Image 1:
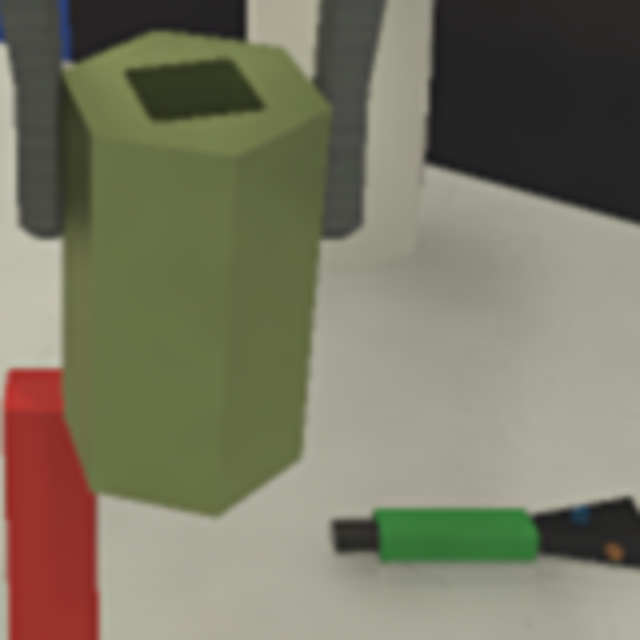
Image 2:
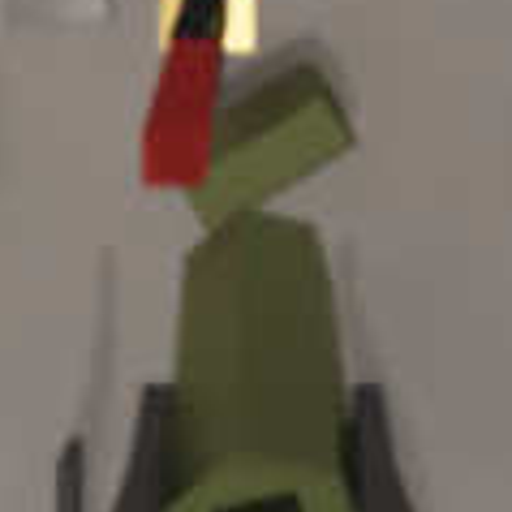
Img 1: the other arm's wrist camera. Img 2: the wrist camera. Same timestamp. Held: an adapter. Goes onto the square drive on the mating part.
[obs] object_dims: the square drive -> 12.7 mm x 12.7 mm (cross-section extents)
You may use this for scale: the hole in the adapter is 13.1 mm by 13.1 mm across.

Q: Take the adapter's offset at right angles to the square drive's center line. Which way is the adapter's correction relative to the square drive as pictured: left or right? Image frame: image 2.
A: Left
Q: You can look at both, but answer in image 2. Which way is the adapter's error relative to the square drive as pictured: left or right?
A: Right
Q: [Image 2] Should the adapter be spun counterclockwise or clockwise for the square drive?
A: Clockwise
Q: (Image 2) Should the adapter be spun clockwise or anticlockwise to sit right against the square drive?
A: clockwise
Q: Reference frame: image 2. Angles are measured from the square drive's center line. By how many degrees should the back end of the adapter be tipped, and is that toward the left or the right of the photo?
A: 2°, toward the left.
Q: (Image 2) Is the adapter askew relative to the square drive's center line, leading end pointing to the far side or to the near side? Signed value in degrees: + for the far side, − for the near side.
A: -11
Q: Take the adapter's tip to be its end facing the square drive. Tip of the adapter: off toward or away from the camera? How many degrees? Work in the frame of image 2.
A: Toward, 11°
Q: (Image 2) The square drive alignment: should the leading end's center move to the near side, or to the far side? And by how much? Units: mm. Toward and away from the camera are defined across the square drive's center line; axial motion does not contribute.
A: 19.0 mm to the near side
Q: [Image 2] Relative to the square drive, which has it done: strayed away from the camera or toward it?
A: away
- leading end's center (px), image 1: (180, 436)
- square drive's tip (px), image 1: (49, 389)
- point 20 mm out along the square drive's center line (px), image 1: (47, 255)
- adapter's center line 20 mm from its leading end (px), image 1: (185, 305)
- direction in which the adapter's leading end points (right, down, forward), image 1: [0.01, 0.88, 0.48]
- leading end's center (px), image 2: (259, 270)
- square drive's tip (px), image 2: (174, 155)
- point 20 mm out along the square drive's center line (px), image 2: (163, 207)
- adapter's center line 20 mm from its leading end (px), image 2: (261, 359)
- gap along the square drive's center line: 4.2 mm
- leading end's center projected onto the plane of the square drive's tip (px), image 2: (259, 258)
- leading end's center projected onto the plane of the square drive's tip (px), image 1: (179, 466)
